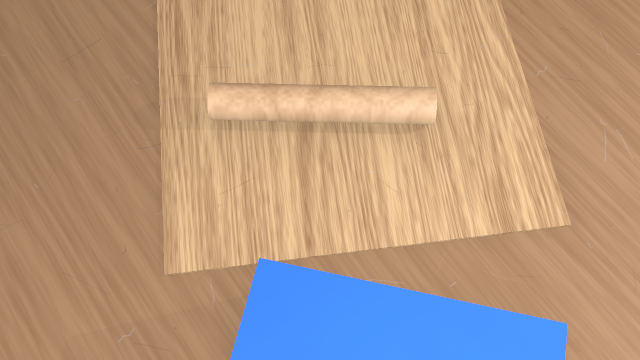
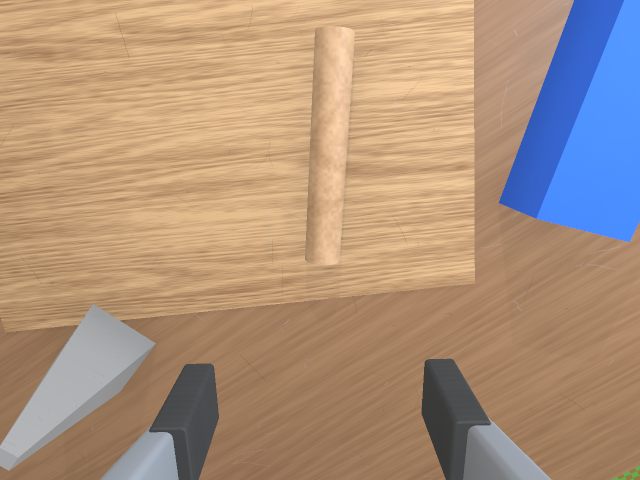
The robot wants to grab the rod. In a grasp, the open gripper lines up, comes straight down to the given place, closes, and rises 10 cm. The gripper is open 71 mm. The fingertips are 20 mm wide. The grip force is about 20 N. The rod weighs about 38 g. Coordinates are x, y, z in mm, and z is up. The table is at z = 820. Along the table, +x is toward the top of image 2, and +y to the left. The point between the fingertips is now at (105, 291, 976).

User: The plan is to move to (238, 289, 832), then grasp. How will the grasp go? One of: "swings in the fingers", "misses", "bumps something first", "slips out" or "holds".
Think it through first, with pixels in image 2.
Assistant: Open fingertips: (261, 47) and (379, 45)
Their height above the table: 12 mm
Way in: clear.
The fingers overlap it by 11 mm from their tips.
Width at the pads: 23 mm
Once gripped, the pads press on it about 5° from head-on.
Weight: about 38 g
Center of mass: (328, 153), 64 mm horizontally from the middle of where it's gripped
The pads can hold that.
Answer: holds
